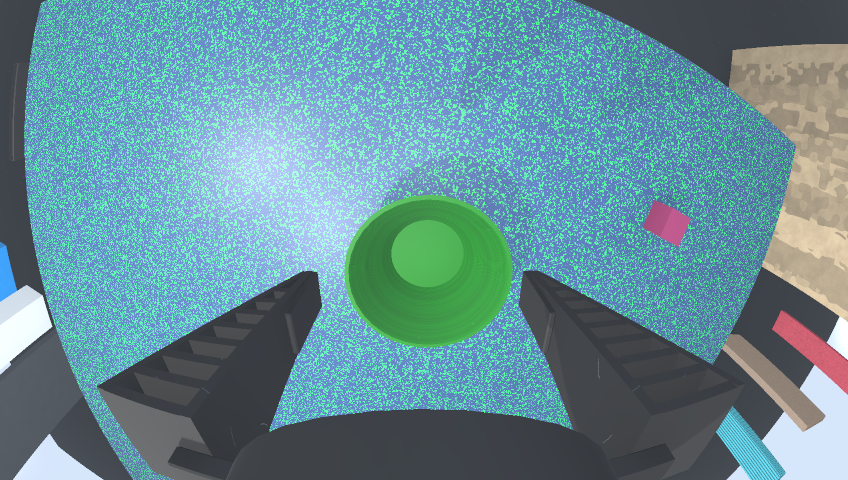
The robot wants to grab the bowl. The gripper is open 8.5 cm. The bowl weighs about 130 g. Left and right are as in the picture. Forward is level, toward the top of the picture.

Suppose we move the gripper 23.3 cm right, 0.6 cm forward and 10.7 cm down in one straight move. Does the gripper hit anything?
No.

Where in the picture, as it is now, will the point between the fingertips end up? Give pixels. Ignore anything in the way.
(684, 216)

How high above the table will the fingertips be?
6.8 cm
